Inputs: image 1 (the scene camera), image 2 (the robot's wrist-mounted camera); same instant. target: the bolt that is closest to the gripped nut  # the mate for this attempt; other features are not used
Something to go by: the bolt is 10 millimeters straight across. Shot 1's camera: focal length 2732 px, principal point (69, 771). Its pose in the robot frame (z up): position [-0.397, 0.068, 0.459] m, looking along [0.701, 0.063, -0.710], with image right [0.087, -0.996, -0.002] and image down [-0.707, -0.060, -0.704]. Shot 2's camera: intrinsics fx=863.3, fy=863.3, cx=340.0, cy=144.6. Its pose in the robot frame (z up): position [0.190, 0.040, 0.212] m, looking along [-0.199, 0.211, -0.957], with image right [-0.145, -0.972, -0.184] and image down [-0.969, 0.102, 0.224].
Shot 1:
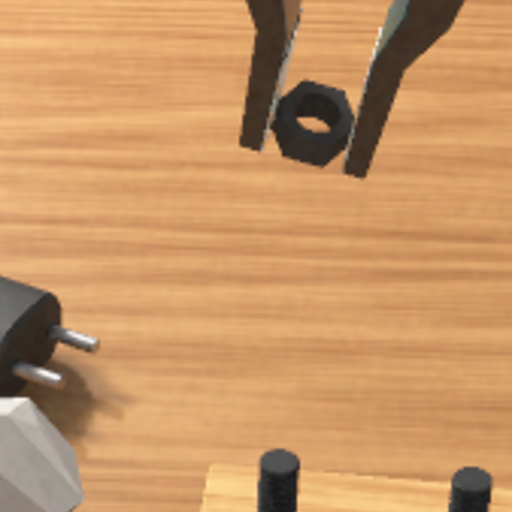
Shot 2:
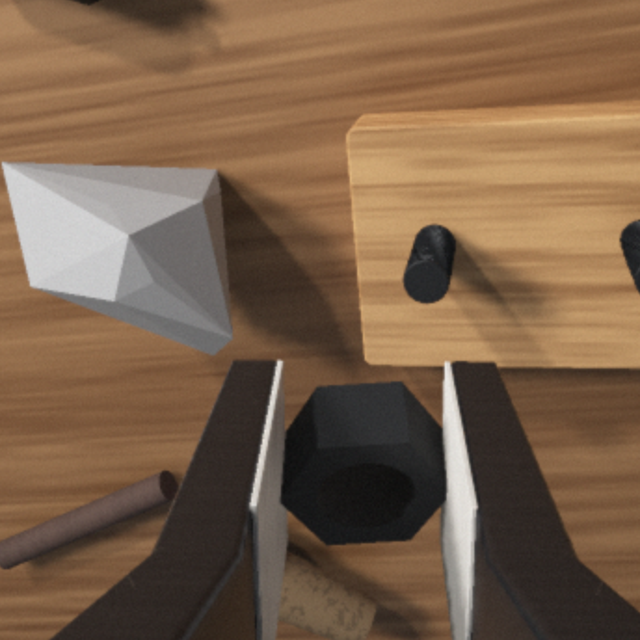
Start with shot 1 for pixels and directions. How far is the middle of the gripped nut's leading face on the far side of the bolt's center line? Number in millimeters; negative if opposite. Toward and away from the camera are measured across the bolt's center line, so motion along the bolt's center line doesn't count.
14.7

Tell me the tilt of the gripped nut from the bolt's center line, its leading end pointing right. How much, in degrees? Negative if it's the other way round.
-10

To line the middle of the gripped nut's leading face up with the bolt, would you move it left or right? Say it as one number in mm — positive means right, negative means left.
-1.7

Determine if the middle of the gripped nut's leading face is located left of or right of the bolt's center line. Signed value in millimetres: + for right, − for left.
1.7

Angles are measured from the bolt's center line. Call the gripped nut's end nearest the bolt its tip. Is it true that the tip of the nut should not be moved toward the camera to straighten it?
No

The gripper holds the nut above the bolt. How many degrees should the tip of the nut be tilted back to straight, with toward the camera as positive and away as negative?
+20°
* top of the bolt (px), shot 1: (279, 460)
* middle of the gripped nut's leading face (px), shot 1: (309, 135)
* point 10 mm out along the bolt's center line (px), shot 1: (282, 428)
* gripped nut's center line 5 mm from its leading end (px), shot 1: (314, 122)
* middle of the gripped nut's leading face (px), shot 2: (361, 431)
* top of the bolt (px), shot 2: (425, 282)
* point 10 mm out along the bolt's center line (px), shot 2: (421, 301)
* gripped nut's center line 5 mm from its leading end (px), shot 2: (364, 468)
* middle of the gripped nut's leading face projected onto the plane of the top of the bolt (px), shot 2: (425, 215)
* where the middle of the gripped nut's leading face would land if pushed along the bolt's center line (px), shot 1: (289, 423)
